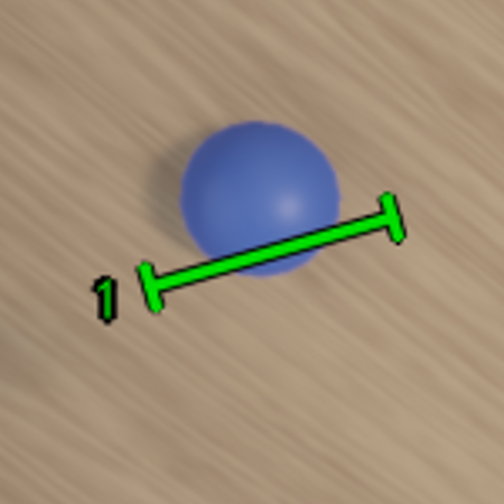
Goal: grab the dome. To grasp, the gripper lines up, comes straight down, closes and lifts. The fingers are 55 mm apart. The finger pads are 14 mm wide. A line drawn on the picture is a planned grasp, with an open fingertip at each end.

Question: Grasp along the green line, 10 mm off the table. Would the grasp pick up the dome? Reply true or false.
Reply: false
